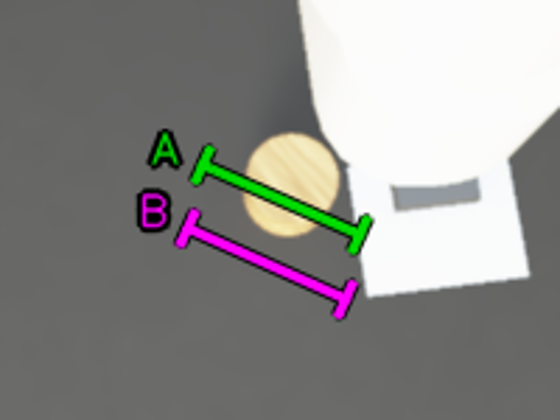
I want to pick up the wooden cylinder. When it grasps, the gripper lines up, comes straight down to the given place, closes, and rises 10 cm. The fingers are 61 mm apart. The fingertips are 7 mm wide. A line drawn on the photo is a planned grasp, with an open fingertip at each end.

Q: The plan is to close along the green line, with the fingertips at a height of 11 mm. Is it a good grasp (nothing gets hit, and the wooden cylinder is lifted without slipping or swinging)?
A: Yes.
